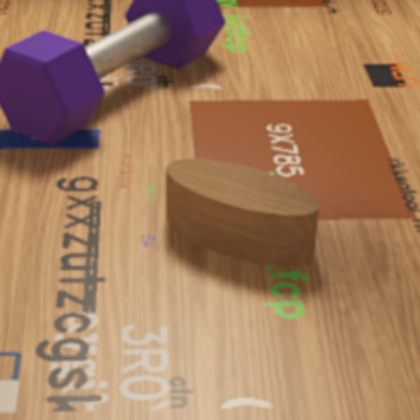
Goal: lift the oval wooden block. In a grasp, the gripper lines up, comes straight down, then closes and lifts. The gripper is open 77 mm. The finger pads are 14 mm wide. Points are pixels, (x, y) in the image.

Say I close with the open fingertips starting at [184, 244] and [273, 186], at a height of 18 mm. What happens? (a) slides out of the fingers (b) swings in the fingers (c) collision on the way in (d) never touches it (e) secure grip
e
